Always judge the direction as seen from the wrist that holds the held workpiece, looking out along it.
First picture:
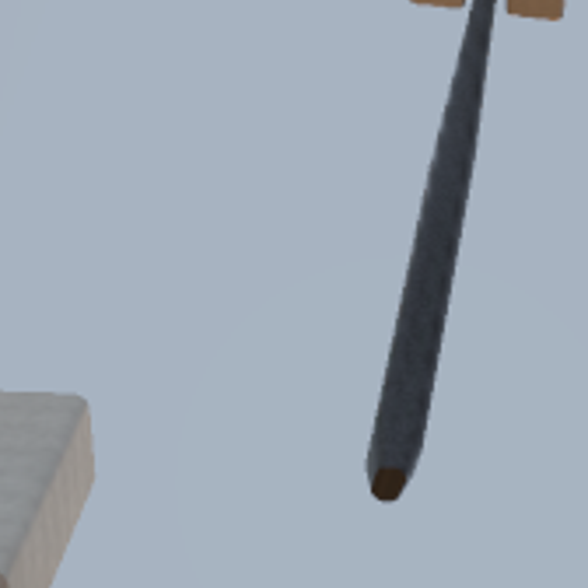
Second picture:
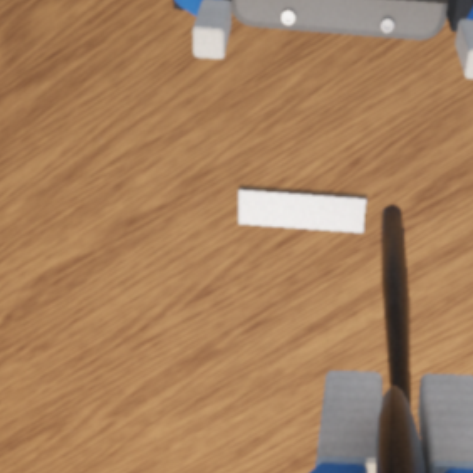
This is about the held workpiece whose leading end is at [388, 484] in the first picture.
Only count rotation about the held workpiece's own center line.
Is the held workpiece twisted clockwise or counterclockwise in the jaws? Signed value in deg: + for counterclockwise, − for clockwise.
10
